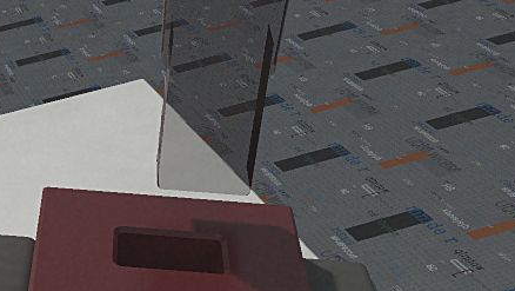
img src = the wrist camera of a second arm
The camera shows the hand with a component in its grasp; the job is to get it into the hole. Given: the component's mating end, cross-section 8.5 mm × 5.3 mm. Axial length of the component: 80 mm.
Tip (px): (202, 179)
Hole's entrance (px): (170, 249)
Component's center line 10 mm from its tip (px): (215, 77)
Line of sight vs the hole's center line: 60 degrees
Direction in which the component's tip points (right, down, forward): [-0.08, 0.82, 0.57]
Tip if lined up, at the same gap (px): (174, 216)
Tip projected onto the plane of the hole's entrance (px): (198, 211)
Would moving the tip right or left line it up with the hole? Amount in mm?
Left, 2.0 mm
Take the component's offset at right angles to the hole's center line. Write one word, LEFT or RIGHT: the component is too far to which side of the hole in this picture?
RIGHT
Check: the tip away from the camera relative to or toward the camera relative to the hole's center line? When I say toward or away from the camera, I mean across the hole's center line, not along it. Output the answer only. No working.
Away
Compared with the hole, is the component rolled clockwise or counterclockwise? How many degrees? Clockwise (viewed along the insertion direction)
0 degrees
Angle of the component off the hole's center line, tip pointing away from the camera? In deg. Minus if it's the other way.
0
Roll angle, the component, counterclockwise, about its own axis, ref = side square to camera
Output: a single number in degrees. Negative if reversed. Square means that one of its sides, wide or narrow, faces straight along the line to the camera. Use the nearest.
6
